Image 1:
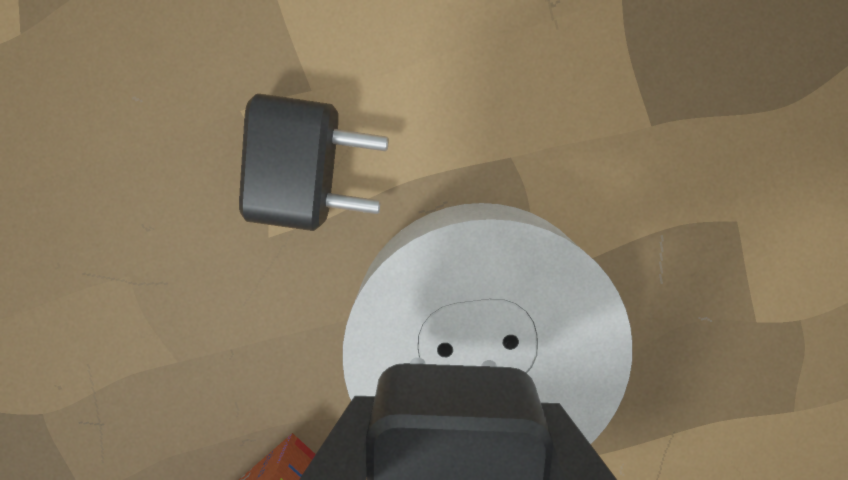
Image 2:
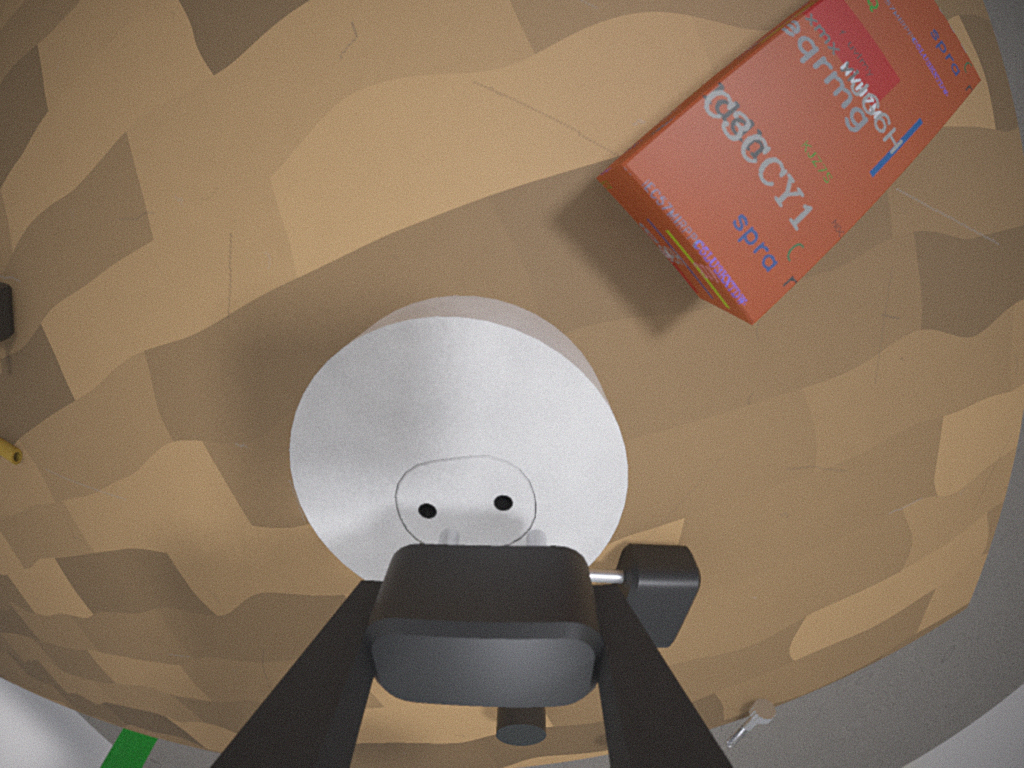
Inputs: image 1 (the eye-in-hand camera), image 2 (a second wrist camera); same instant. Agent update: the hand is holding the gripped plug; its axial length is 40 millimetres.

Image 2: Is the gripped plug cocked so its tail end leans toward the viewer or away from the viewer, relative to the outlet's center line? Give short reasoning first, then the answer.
If it were straight, the gripped plug would be seen about 38° from end-on
It's seen about 35° from end-on
Its tail end leans 38 - 35 = 3° toward the viewer, so its tip points away from the viewer
Final answer: toward

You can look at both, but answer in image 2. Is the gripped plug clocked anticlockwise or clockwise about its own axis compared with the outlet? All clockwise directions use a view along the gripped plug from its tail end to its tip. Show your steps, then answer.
Across its tip, its midline runs from x=441, y=534 to x=545, y=536
Matched to the outlet, that would run from x=442, y=541 to x=545, y=529
So it's rolled about 9° clockwise
Final answer: clockwise

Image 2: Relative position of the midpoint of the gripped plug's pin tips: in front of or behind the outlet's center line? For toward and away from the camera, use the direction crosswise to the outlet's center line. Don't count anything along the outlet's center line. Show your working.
Image 2: tip at x=493, y=536, outlet at x=464, y=507
Image 1: tip at x=453, y=364, outlet at x=477, y=346
Let g be the gap along the axis, d the offset away from image 2's camera, and s the offset to the right in image 2
s ≈ 7.4 mm
In image 2 it looks 5.1 mm out along the axis: 0.58 g + 0.81 d - 0.04 s = 5.1
In image 1 it looks 3.6 mm out along the axis: 0.42 g - 0.83 d - 0.35 s = 3.6
Solving: g = 11.6 mm, d = -1.6 mm
Final answer: in front
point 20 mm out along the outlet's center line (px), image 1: x=484, y=379
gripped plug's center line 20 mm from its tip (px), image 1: x=455, y=409
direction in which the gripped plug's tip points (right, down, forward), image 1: [0.03, -0.29, 0.96]
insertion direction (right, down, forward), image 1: [0.01, -0.23, 0.97]
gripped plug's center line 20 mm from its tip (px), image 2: x=488, y=595
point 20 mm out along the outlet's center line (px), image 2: x=454, y=560
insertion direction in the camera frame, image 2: [0.03, -0.35, 0.94]
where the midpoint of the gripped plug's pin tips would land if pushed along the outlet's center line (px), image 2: x=495, y=506
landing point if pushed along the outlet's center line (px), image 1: x=451, y=346

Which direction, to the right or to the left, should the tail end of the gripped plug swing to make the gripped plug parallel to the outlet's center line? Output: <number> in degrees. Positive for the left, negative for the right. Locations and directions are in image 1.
-2

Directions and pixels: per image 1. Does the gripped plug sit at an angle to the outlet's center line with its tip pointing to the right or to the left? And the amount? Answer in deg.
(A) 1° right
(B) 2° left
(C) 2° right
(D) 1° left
C
